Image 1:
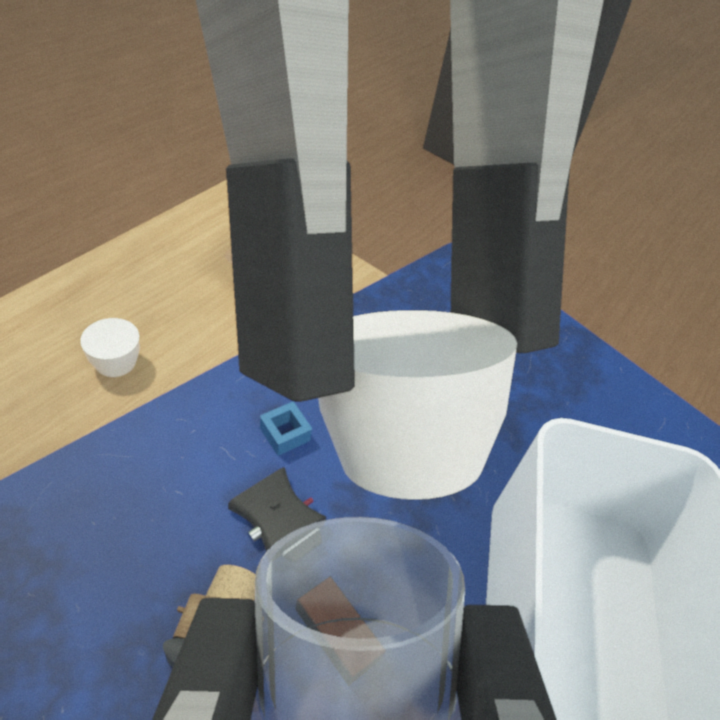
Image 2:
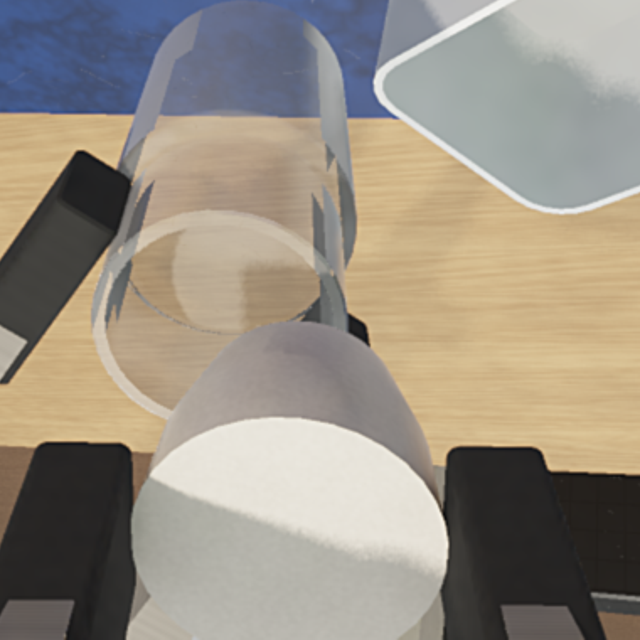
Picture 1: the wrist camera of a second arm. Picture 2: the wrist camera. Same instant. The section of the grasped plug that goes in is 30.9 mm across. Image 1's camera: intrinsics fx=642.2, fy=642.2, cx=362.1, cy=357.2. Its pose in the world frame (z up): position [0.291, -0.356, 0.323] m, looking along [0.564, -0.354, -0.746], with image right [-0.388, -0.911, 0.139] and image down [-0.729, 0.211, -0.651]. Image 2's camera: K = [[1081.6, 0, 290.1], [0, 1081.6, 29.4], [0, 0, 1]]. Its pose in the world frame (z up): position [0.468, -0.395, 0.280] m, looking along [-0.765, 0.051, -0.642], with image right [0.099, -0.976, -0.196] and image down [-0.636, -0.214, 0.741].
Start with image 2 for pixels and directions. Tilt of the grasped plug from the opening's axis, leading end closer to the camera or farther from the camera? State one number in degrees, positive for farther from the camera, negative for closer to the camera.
-1.0

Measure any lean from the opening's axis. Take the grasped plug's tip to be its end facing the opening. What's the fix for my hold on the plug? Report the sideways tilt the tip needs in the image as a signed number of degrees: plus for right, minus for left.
-3.4°

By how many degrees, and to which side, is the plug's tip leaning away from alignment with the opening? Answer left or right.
3.4 degrees, right

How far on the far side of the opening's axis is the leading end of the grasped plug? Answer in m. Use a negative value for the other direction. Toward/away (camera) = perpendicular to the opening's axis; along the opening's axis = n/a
-0.0016
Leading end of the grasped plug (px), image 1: [411, 460]
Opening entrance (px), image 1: [359, 572]
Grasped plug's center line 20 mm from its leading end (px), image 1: [412, 351]
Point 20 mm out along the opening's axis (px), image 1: [362, 466]
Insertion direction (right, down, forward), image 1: [-0.02, 0.95, 0.30]
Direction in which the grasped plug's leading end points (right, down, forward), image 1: [0.02, 0.94, 0.35]
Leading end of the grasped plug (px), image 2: [300, 404]
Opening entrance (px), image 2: [219, 326]
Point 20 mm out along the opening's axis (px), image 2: [208, 423]
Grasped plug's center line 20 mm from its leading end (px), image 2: [289, 531]
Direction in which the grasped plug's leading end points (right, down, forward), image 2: [0.07, -0.34, 0.94]
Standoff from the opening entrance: 0.0177 m
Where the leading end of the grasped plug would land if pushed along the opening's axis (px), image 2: [299, 320]
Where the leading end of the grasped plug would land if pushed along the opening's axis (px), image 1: [407, 548]

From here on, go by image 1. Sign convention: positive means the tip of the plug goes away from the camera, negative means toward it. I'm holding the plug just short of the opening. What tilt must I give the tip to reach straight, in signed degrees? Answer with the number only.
-2.8

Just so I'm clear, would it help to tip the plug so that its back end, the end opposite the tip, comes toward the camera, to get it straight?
No

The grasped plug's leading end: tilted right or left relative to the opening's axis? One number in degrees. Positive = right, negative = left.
+2.2

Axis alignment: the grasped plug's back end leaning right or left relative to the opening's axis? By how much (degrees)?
Left, 2.2°
